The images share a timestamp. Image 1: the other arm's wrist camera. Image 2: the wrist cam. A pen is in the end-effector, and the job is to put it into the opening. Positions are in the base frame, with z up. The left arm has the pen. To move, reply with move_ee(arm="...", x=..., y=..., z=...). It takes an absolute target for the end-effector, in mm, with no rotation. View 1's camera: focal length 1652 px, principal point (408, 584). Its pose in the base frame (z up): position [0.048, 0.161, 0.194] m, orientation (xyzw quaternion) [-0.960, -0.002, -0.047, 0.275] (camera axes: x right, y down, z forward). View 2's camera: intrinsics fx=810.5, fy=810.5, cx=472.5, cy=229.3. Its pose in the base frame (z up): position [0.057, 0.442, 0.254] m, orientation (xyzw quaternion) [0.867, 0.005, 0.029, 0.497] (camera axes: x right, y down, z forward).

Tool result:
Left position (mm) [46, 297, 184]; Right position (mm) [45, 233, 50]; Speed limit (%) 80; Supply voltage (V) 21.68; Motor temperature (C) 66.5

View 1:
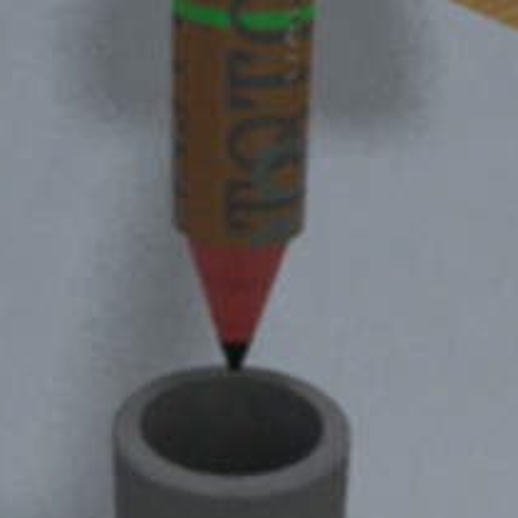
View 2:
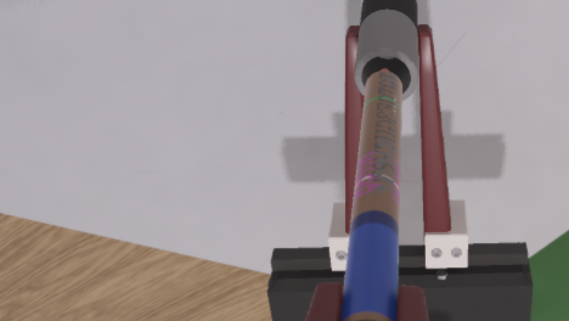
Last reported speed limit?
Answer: 80%
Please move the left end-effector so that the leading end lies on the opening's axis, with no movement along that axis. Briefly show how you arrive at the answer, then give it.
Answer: Now at [46, 297, 184]
Move by [0, -4, 1]
x: 46 + 0 = 46
y: 297 - 4 = 293
z: 184 + 1 = 185
Final answer: move_ee(arm="left", x=46, y=293, z=185)
